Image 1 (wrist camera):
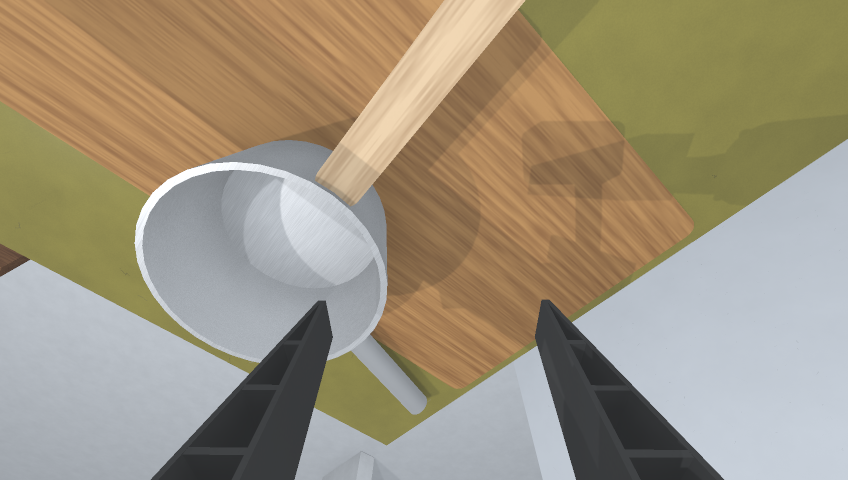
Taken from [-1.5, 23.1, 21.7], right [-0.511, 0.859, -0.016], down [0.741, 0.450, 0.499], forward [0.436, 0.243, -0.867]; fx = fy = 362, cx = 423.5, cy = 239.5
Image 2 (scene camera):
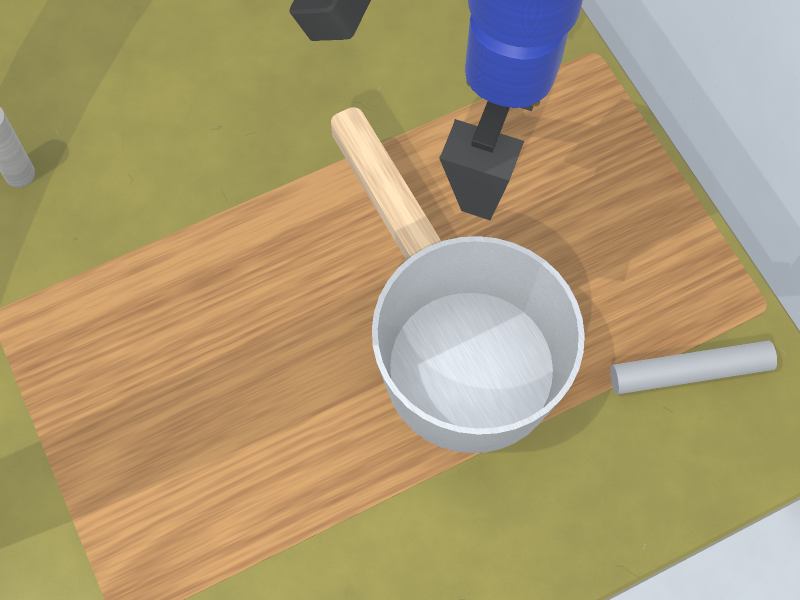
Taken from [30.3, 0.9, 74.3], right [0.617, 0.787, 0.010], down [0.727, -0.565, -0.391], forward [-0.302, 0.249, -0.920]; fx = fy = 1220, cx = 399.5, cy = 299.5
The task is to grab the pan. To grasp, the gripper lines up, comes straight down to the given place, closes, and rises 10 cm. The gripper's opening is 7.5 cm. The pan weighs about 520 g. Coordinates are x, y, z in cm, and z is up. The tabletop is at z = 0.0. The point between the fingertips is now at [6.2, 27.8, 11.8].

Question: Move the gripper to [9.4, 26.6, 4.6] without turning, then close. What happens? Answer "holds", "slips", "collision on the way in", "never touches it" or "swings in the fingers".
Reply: holds

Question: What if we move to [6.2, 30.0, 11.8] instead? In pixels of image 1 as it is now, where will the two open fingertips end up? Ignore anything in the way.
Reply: [382, 342] and [583, 342]

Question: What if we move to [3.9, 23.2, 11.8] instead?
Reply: [217, 209] and [465, 207]

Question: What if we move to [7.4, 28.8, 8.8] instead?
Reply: [354, 299] and [519, 298]

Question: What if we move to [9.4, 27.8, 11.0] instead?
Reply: [303, 356] and [482, 356]
